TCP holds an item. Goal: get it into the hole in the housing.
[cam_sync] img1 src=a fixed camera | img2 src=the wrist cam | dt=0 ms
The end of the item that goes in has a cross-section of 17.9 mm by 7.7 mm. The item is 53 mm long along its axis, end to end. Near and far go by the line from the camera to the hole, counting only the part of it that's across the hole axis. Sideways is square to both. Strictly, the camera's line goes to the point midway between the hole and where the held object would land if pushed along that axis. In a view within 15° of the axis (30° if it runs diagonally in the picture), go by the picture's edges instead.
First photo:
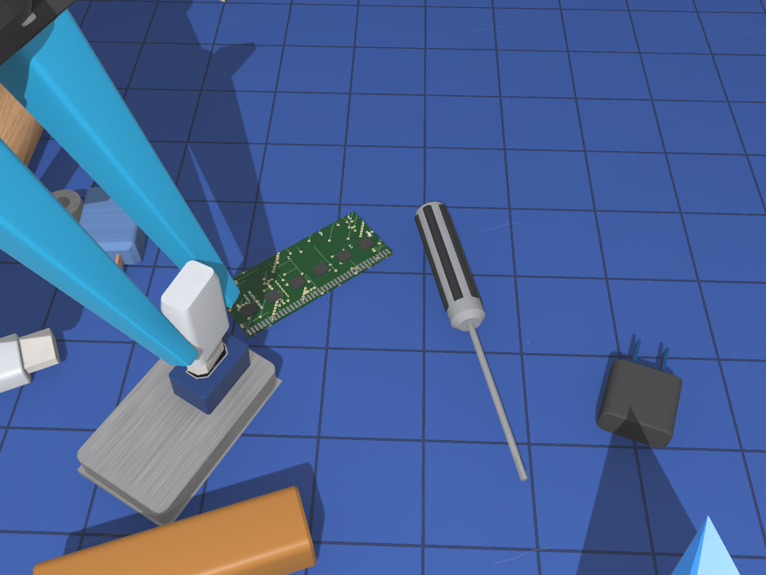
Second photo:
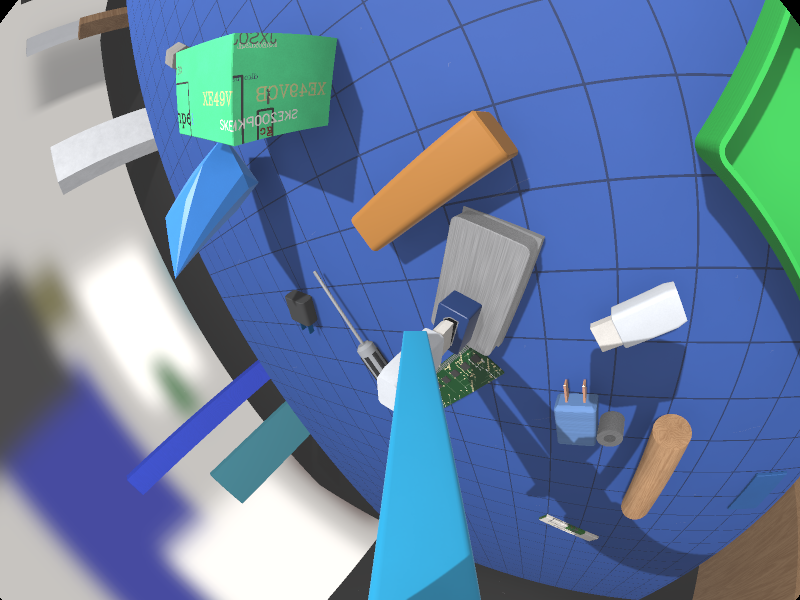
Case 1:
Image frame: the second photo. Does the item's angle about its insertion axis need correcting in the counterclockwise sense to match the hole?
No.
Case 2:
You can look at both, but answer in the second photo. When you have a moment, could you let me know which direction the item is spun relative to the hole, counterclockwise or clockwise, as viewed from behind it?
Counterclockwise
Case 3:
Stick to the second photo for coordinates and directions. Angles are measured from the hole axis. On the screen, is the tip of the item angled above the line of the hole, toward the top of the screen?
Yes
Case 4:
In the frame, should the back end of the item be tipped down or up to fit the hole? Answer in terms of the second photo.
up
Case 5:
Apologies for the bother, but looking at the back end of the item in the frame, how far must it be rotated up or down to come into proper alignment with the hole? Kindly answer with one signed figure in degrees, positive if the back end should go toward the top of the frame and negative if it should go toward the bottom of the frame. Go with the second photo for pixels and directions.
+2°
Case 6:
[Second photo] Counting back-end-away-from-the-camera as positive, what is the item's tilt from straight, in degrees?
-2 degrees
